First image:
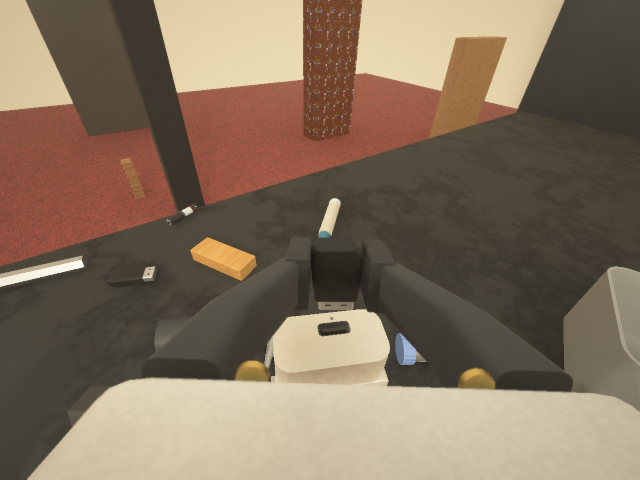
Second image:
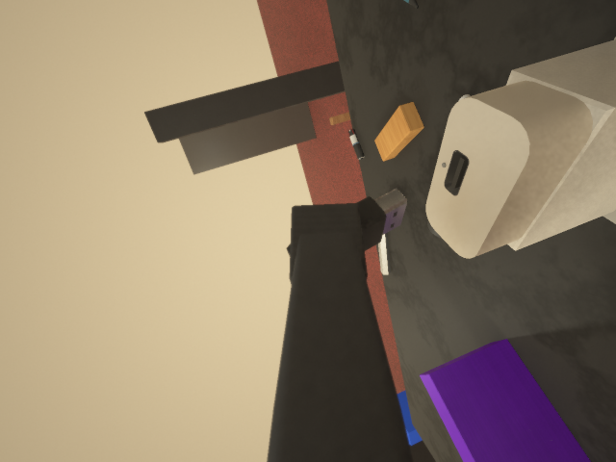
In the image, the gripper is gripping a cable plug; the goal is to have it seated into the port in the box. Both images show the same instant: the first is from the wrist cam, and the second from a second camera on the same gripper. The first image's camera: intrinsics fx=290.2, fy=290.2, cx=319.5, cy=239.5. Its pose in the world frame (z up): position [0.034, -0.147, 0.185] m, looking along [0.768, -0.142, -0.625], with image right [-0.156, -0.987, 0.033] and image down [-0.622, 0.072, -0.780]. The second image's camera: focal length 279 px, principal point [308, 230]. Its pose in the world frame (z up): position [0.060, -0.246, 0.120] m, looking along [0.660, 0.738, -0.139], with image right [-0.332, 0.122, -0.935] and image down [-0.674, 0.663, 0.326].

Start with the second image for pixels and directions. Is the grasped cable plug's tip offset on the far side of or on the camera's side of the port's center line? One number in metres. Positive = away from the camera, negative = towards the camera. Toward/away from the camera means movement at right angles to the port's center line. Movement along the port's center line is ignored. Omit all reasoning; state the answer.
-0.0018
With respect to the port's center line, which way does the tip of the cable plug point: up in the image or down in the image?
up
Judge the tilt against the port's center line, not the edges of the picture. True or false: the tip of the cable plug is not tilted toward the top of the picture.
False
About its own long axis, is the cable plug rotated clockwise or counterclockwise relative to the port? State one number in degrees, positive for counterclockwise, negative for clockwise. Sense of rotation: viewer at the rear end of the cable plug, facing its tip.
-10.0
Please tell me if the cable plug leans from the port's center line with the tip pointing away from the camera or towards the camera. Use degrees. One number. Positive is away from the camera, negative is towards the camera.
1.0
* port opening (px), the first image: [334, 328]
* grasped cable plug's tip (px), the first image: [335, 304]
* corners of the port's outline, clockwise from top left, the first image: [317, 324], [347, 320], [350, 332], [319, 336]
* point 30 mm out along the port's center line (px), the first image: [337, 292]
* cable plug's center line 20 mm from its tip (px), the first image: [335, 279]
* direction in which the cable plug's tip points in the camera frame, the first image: [0.03, 0.69, 0.73]
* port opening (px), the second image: [455, 173]
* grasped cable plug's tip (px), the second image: [398, 207]
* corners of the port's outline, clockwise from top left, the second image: [454, 149], [469, 159], [456, 197], [443, 186]
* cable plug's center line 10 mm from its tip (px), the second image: [375, 220]
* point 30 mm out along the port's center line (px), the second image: [385, 198]
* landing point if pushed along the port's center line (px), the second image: [463, 184]
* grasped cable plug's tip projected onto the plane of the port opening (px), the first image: [332, 336]
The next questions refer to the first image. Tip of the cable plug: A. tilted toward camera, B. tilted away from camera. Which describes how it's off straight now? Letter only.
B
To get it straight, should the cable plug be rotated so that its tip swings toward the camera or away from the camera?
Toward the camera
